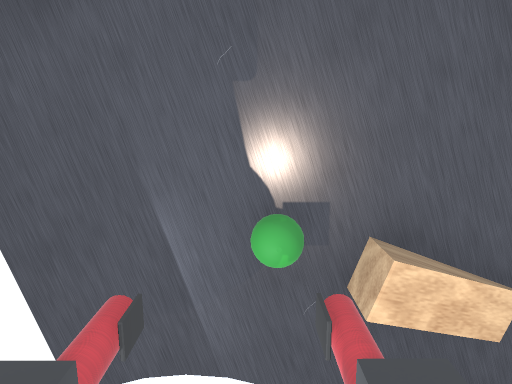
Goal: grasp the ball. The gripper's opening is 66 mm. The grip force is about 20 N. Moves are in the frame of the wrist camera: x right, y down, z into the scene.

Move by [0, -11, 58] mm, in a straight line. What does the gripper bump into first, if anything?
Nothing

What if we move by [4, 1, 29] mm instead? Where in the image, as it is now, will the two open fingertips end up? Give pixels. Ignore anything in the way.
[172, 290] and [314, 290]

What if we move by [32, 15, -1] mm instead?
[226, 349] and [400, 348]

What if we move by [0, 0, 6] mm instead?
[148, 305] and [313, 304]

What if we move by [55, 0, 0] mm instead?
[287, 310] and [459, 309]
